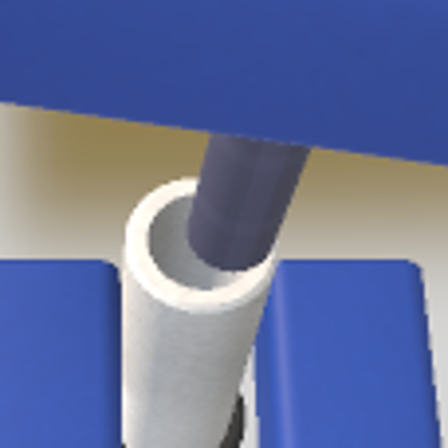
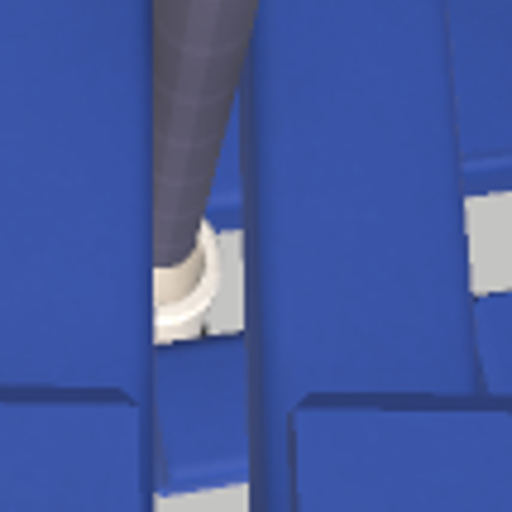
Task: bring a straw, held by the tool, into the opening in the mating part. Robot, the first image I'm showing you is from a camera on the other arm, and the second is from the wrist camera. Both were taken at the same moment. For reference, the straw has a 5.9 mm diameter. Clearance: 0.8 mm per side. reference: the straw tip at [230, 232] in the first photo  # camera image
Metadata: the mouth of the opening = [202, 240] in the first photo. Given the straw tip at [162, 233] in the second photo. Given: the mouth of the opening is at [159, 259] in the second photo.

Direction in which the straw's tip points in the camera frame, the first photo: [-0.06, 0.46, 0.89]
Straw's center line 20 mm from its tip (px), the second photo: [178, 146]
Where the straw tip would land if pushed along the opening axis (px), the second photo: [160, 239]
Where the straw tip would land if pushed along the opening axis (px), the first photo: [227, 245]
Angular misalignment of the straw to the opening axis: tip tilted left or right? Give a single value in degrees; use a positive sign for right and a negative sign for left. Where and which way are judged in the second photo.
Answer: 0.0
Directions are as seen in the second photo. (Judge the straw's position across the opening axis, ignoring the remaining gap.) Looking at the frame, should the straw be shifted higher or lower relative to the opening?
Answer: Lower
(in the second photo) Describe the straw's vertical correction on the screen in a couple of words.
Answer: Move it down
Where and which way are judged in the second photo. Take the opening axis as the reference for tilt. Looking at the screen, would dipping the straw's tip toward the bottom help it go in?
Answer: No
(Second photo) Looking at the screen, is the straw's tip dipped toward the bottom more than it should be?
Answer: Yes
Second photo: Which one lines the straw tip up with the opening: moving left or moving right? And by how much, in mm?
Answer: 0.1 mm left
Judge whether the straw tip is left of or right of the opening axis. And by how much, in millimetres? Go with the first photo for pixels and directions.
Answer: 1.7 mm right
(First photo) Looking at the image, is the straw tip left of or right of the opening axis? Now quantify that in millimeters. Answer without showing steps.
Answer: 1.7 mm right
